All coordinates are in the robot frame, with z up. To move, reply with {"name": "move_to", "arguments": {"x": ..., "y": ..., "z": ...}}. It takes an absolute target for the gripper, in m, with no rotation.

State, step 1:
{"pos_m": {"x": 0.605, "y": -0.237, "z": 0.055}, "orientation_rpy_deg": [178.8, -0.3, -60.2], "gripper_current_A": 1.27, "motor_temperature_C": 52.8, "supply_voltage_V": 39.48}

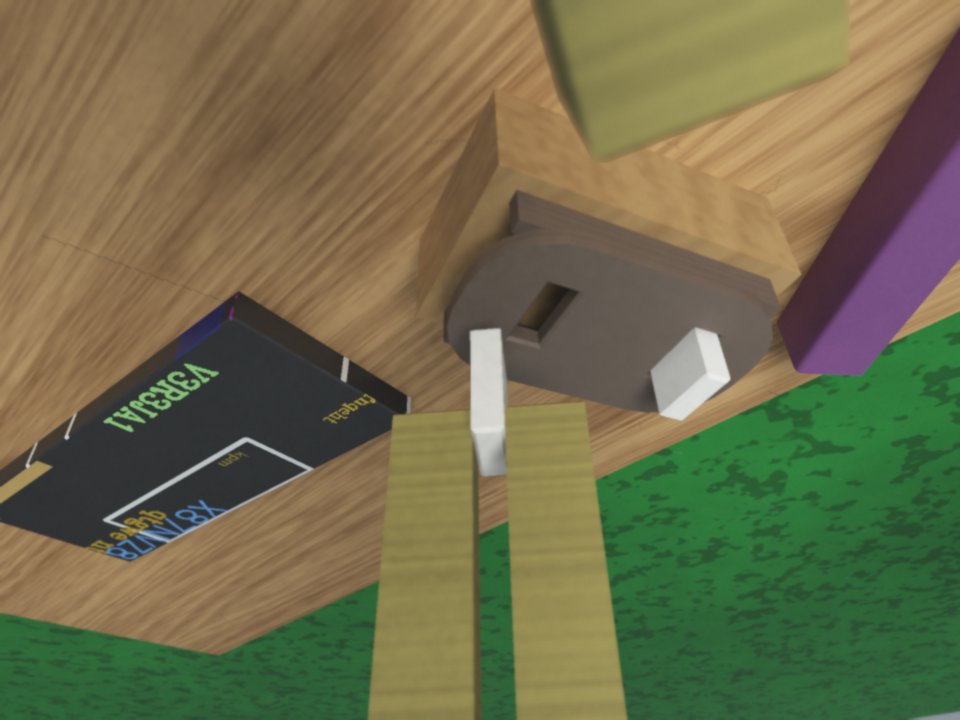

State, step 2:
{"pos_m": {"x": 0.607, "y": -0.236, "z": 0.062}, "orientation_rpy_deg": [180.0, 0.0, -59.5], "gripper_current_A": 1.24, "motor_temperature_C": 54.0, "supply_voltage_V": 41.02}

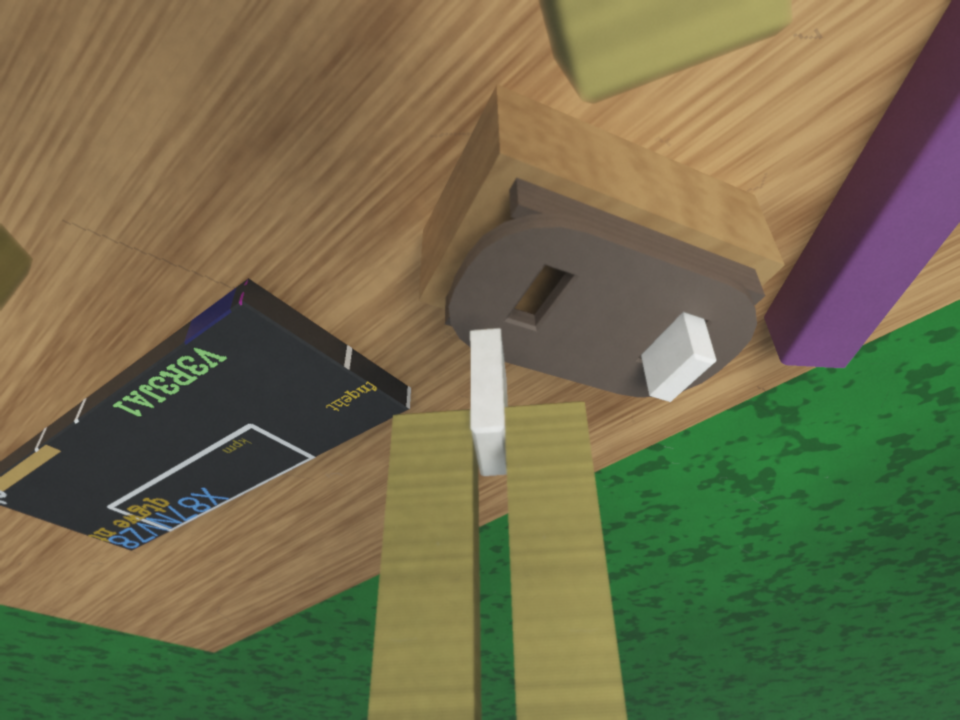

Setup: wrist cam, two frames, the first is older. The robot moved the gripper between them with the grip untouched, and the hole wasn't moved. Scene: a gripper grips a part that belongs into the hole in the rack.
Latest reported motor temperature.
54.0 C

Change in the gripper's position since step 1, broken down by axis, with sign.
{"x": 0.002, "y": 0.001, "z": 0.007}

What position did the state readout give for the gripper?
{"x": 0.607, "y": -0.236, "z": 0.062}

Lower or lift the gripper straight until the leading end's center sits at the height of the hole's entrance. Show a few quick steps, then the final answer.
Now at {"x": 0.607, "y": -0.236, "z": 0.062}
Move by {"x": 0.000, "y": 0.000, "z": -0.011}
x: 0.607 + 0.000 = 0.607
y: -0.236 + 0.000 = -0.236
z: 0.062 - 0.011 = 0.051
Final answer: {"name": "move_to", "arguments": {"x": 0.607, "y": -0.236, "z": 0.051}}
